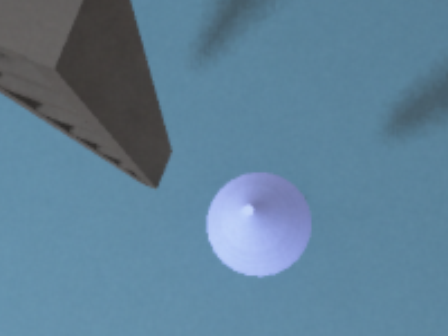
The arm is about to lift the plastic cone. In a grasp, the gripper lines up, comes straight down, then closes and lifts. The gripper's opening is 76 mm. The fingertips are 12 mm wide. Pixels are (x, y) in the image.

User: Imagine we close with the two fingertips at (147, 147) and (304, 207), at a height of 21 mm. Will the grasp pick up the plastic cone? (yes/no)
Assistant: no
